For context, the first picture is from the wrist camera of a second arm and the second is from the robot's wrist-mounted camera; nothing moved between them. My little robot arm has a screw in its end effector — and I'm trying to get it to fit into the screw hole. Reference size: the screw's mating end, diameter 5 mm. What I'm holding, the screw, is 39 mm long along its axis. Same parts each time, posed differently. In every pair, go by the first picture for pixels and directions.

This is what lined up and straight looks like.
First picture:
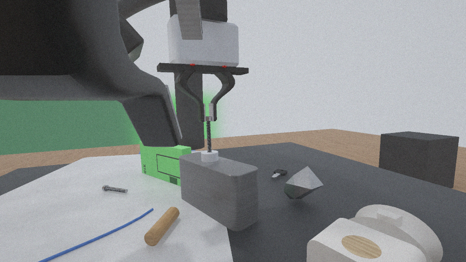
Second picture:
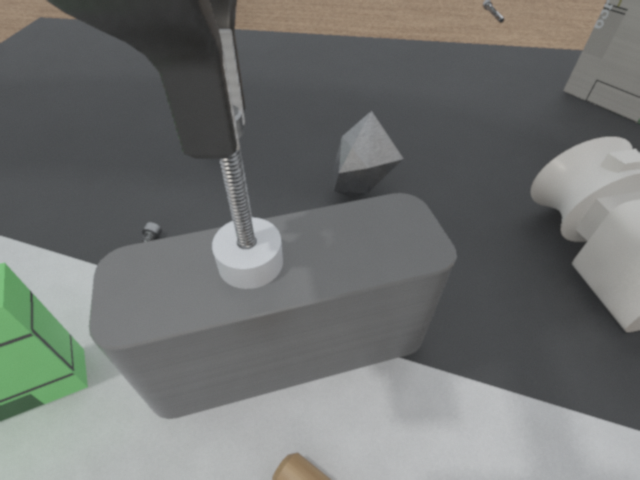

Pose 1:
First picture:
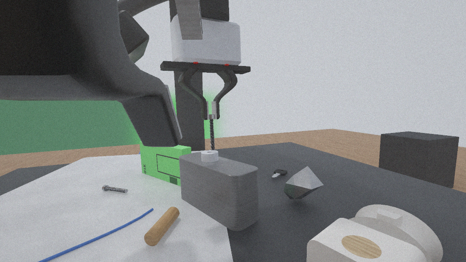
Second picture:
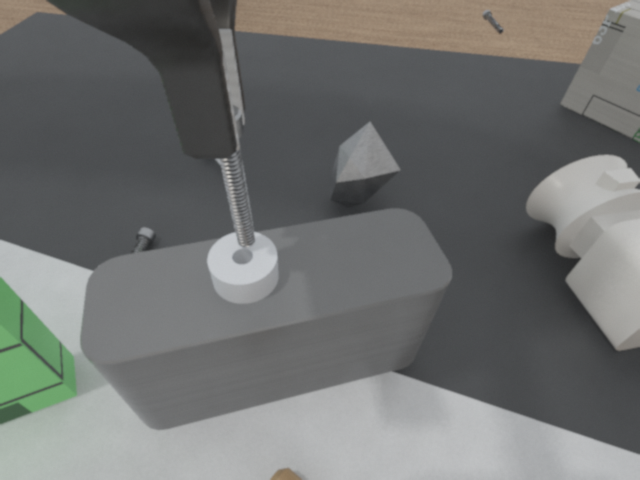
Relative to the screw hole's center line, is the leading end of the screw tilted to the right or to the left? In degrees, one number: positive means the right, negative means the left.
1
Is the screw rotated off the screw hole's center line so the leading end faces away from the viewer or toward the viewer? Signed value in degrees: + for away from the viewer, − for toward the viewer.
-2
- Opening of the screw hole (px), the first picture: (209, 152)

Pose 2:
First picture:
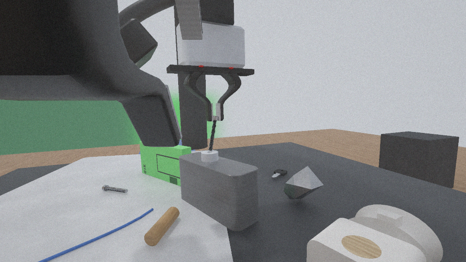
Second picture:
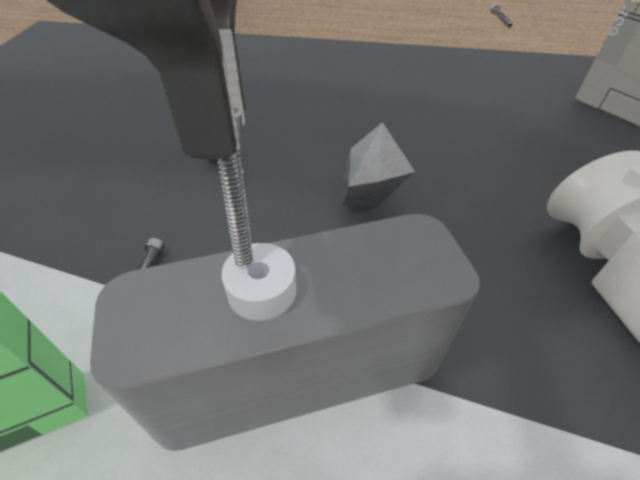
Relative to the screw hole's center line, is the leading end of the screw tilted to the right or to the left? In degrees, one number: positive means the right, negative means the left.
-11
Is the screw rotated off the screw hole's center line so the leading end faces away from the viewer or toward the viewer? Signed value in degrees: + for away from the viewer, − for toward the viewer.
-5
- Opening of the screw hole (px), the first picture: (209, 152)

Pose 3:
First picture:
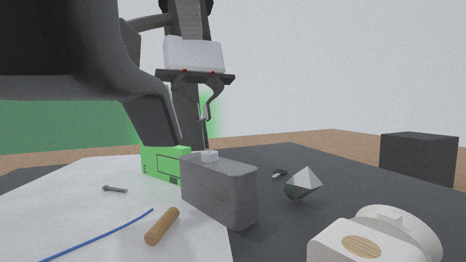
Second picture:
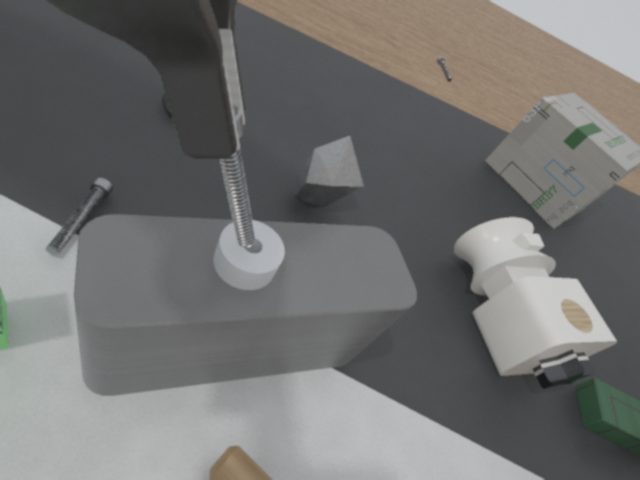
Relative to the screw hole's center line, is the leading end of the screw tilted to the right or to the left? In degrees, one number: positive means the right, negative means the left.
5
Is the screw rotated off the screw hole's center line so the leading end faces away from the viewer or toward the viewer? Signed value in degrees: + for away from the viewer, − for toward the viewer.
-21
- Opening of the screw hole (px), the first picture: (209, 152)

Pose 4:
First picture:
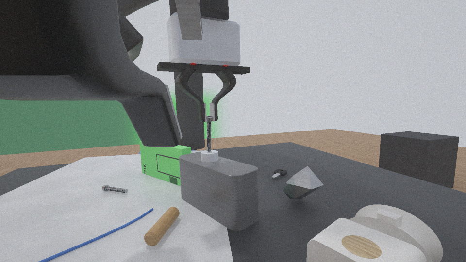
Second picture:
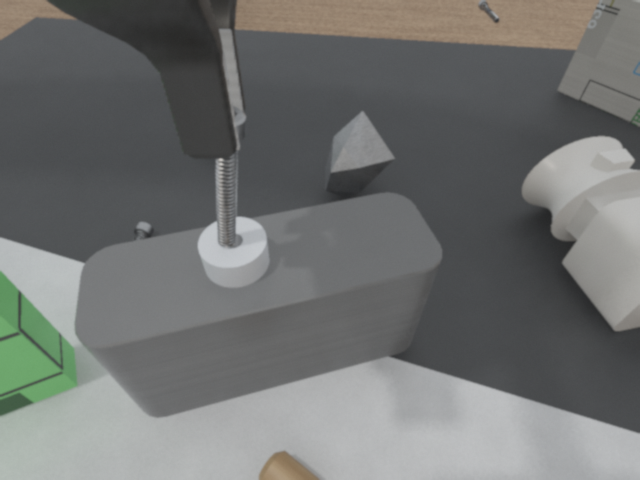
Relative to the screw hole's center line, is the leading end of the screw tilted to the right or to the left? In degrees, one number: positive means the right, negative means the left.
-3
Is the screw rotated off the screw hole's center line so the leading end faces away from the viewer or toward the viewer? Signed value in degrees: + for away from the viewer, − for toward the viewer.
9
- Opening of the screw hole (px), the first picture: (209, 152)

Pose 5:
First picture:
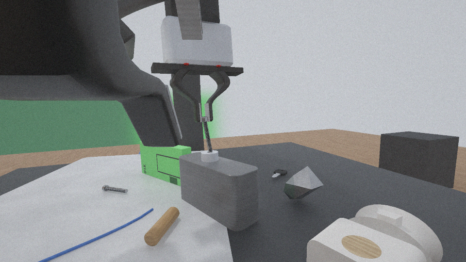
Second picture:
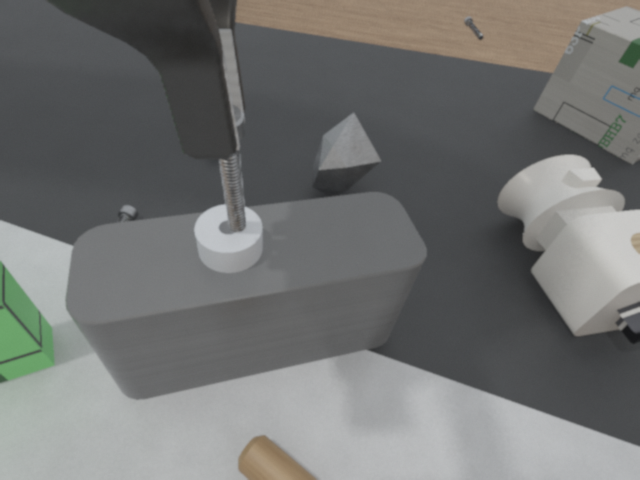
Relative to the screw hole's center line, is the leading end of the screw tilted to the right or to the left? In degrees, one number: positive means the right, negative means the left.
8
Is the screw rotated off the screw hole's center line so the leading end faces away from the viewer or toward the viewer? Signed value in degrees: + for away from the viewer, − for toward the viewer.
3
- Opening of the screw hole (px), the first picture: (209, 152)
